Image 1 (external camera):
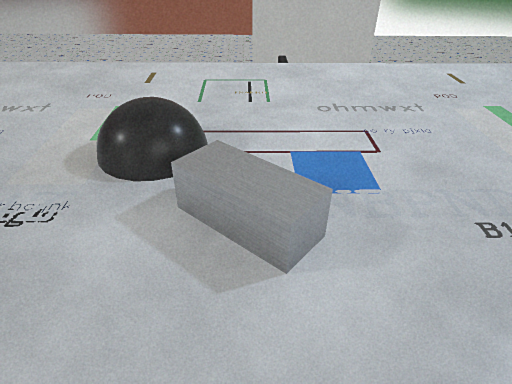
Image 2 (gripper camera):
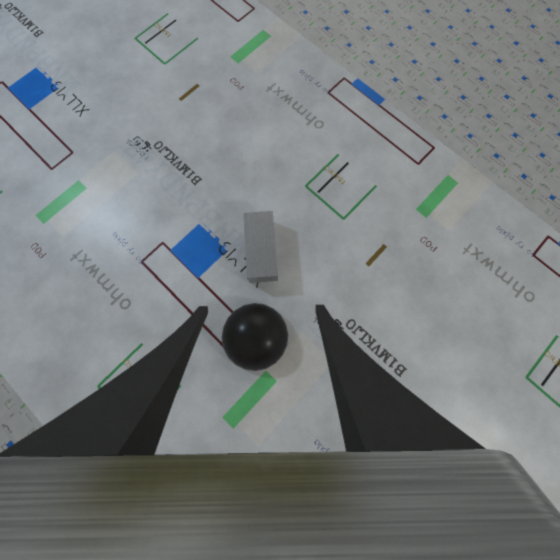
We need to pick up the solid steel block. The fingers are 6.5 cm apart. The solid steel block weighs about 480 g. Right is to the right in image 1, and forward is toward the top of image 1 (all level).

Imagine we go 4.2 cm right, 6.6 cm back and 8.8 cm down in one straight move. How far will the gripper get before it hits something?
All the way
